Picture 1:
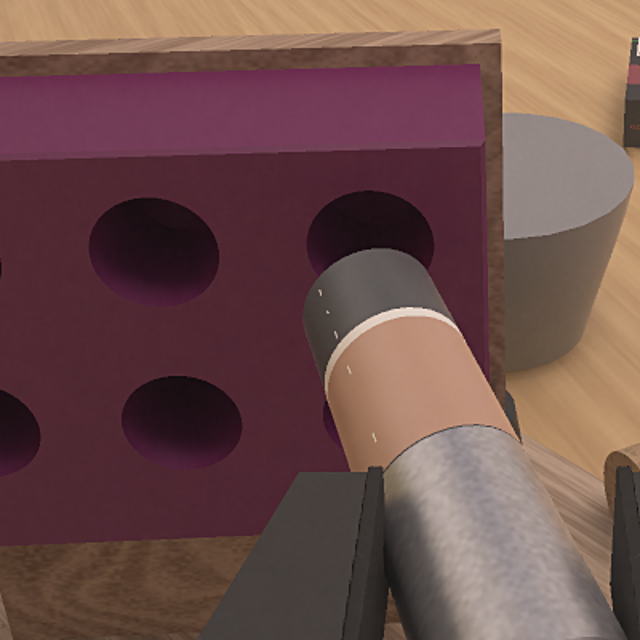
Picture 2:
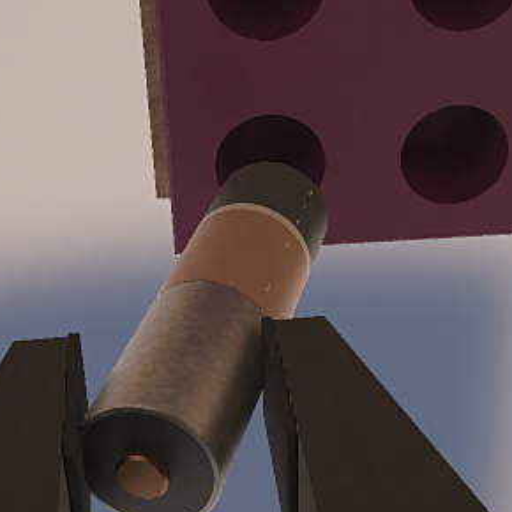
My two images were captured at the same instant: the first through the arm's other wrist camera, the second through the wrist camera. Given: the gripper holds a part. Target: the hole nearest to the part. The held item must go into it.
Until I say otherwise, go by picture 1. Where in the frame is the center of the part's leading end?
(368,304)
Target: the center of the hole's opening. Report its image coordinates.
(370,246)
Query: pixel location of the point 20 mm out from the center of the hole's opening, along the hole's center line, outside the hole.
(357,354)
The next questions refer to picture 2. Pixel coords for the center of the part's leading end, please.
(273,211)
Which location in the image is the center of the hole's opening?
(270,165)
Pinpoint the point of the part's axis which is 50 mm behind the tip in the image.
(145,469)
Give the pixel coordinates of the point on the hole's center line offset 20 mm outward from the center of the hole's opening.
(283,240)
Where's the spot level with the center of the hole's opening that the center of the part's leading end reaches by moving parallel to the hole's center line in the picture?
(266,168)
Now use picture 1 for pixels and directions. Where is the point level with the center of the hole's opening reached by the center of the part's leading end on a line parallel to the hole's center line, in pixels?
(375,243)
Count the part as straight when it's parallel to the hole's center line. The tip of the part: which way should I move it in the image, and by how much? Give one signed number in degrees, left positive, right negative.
-17.7°
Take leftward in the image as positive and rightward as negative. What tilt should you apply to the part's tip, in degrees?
-17.7°
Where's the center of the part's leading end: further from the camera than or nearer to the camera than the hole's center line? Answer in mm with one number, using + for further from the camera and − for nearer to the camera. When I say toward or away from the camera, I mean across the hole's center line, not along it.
-0.5
